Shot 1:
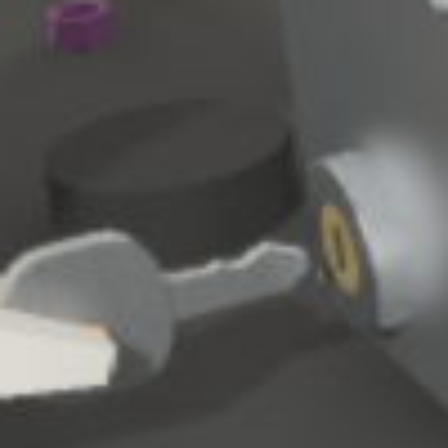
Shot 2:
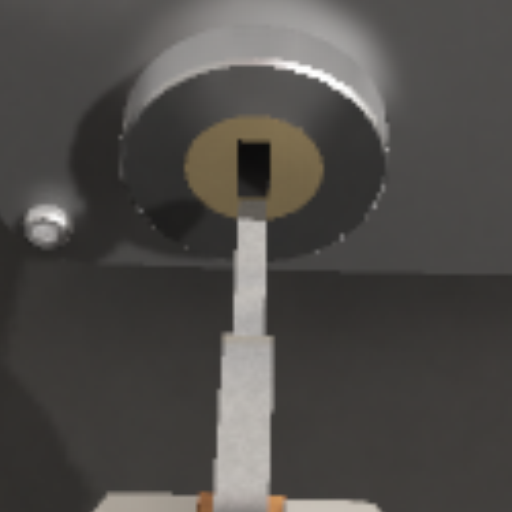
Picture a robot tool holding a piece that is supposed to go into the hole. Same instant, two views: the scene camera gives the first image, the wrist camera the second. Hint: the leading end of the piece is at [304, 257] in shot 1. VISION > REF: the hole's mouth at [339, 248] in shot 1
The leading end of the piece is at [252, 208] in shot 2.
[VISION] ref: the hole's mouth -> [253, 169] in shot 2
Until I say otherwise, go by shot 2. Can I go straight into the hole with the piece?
Yes. It's lined up and straight, so slide it straight in.
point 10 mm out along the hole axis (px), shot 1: [271, 267]
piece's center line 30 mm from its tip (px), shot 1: [93, 317]
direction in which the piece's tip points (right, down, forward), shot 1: [0.90, -0.29, 0.33]
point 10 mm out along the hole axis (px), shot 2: [251, 247]
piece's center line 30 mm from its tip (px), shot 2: [241, 491]
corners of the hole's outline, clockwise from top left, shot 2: [238, 139], [271, 140], [268, 198], [237, 197]
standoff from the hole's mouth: 5 mm
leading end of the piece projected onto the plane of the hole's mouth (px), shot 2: [254, 168]
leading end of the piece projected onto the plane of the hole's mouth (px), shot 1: [339, 247]
